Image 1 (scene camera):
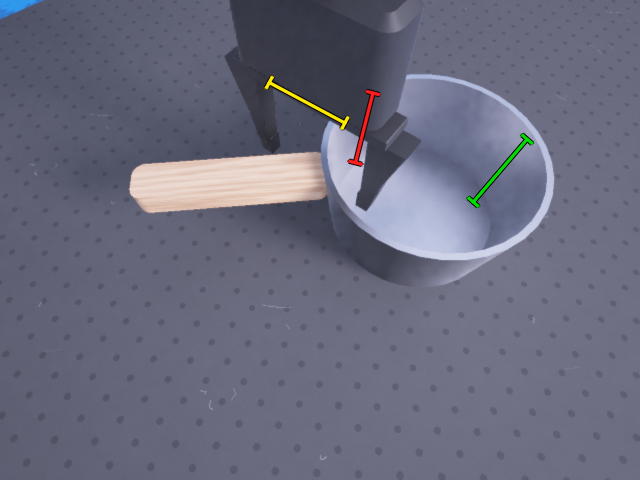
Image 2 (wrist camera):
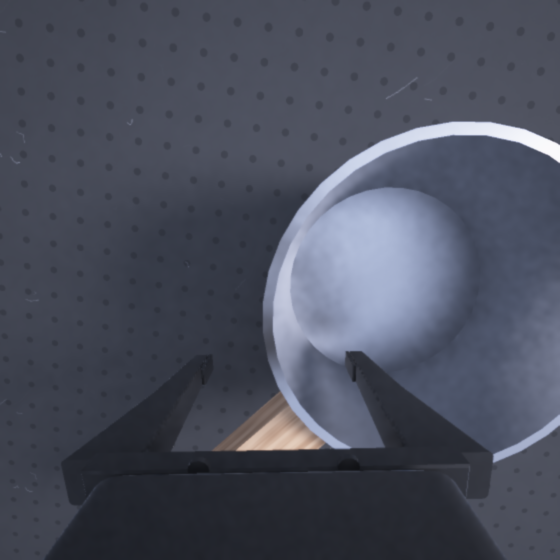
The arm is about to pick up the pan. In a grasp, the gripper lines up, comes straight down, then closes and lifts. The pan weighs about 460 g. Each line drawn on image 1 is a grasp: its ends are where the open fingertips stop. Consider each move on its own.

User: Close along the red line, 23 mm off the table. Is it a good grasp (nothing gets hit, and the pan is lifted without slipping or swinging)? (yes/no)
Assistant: no

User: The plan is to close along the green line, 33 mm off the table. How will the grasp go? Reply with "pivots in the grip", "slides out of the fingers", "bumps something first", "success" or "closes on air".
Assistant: pivots in the grip

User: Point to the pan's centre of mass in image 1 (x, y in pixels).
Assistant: [408, 192]
